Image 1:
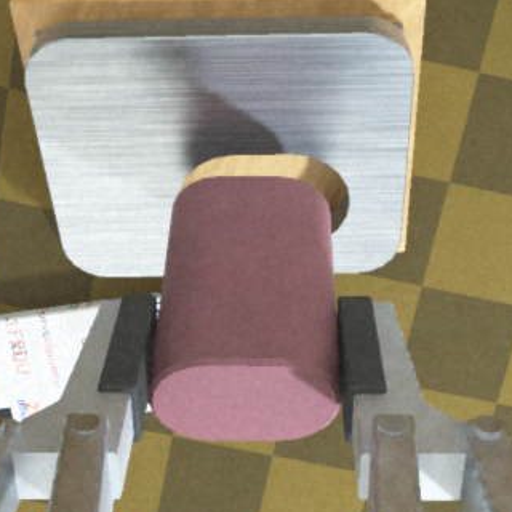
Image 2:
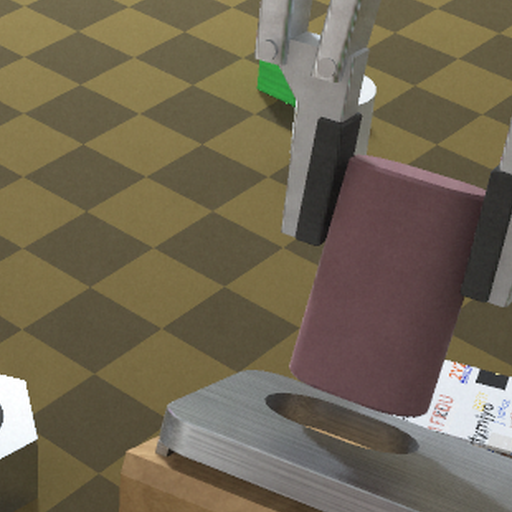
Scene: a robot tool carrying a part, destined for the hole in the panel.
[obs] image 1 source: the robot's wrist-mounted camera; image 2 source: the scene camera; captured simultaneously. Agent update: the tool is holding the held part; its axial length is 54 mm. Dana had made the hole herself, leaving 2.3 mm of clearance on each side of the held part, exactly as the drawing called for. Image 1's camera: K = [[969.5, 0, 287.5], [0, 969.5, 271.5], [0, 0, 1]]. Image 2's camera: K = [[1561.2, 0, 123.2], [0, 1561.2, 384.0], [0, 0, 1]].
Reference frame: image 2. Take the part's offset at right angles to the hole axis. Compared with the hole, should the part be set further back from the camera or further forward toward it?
Further back
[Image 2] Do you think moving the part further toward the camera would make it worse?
Yes
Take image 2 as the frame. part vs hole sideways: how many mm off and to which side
1 mm, right
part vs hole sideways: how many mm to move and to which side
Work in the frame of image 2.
1 mm, left
